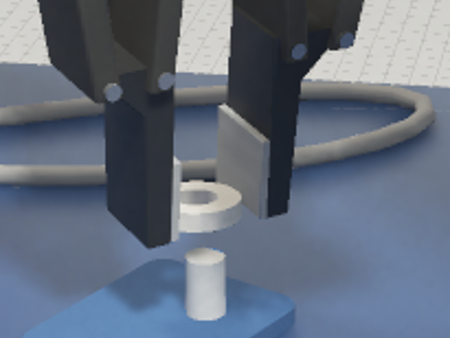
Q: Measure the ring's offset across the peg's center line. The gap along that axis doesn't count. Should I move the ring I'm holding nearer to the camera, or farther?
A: I should move it nearer.

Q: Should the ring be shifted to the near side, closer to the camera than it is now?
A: Yes

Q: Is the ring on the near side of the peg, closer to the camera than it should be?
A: No

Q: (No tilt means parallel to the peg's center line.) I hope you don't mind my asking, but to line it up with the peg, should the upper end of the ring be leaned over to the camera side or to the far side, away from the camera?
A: Camera side

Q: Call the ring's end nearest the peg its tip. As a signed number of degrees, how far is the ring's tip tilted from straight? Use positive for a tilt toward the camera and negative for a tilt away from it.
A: +4°

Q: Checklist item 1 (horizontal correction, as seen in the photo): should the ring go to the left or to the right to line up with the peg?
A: Right

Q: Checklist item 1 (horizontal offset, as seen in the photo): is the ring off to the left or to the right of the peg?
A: Left
